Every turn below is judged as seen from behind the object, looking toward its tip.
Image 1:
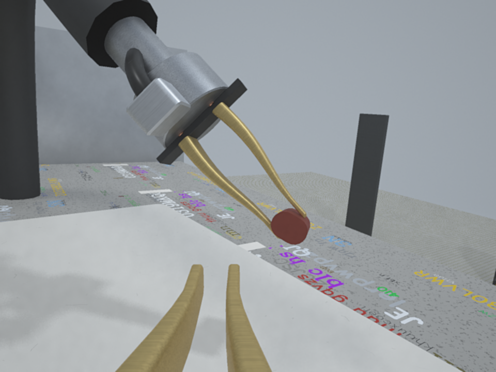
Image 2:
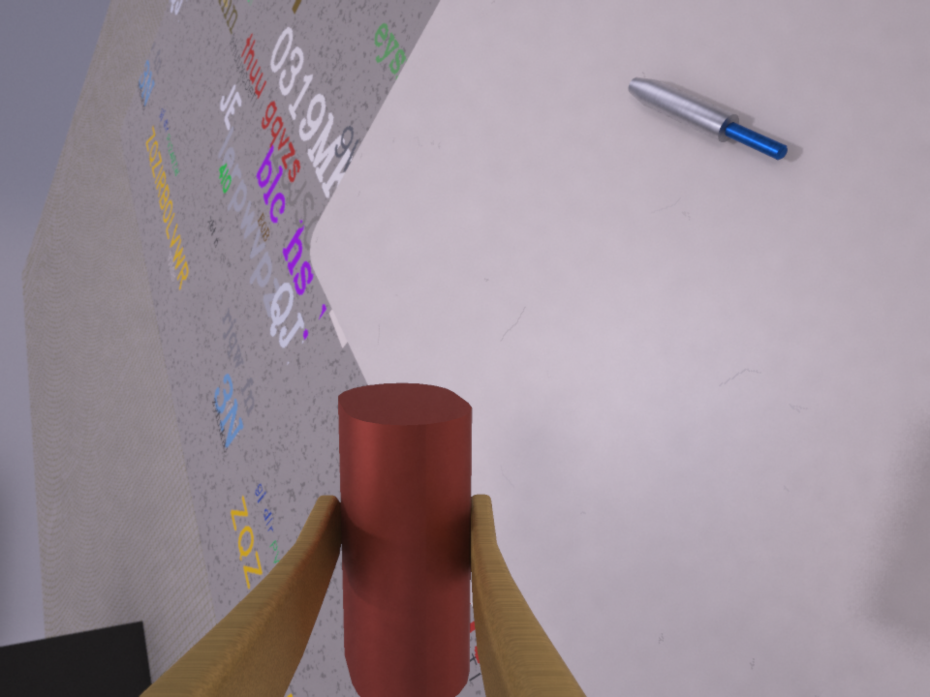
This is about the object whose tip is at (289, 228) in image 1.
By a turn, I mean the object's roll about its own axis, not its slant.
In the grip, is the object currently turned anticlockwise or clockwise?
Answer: Clockwise
